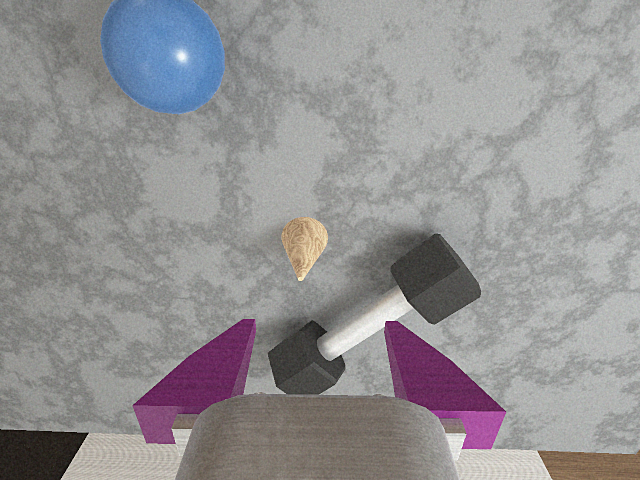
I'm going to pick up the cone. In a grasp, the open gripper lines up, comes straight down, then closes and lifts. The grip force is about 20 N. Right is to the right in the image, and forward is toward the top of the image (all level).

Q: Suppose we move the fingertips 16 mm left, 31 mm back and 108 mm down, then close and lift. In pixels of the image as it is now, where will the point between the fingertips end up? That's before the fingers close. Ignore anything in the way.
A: (300, 257)

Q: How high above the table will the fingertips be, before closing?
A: 47 mm

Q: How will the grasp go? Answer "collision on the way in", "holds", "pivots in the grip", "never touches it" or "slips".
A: slips
